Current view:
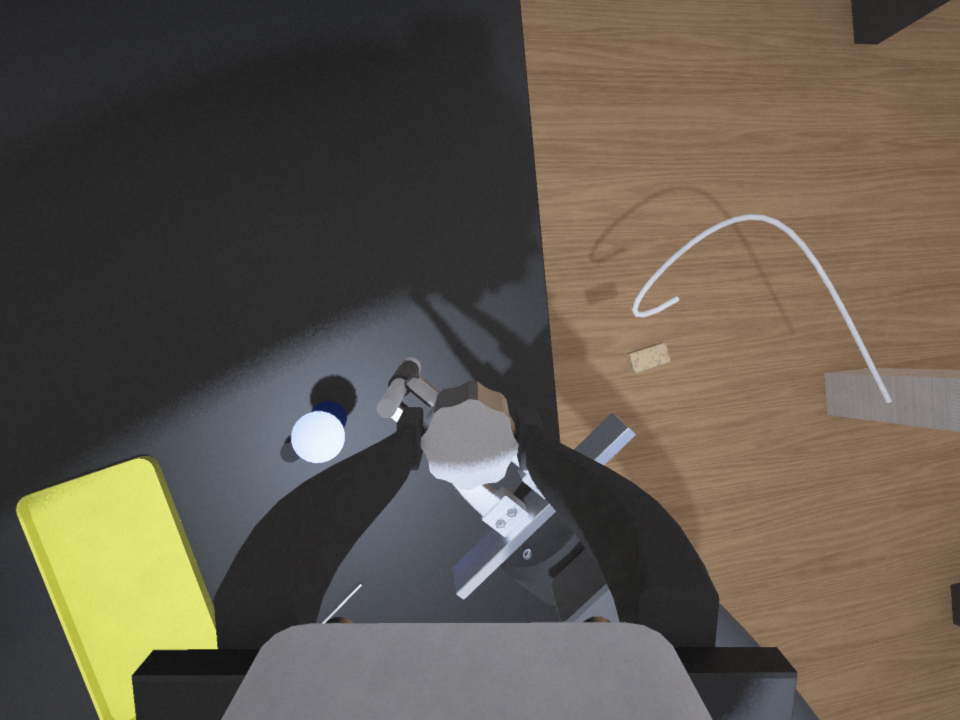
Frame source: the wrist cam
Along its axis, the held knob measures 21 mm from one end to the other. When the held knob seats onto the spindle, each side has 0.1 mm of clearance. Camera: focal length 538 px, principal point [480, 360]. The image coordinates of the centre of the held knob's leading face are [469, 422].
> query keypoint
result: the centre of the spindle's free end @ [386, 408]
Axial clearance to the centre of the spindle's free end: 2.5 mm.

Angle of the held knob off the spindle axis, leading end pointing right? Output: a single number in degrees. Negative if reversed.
-1

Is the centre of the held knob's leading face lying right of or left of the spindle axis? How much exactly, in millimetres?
Right, 32.4 mm

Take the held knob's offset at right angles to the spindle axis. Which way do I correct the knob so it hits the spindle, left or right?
left

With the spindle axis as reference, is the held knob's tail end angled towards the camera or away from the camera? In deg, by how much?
Away, 5 degrees

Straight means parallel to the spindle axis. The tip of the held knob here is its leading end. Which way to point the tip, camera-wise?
Away from the camera.

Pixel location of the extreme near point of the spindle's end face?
[388, 399]

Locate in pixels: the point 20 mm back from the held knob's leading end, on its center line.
[469, 444]

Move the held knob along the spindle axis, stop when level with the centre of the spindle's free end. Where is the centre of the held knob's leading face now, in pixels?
[469, 421]

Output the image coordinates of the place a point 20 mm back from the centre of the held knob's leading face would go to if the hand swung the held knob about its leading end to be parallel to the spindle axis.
[469, 439]

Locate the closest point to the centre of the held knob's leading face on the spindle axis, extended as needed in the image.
[385, 410]
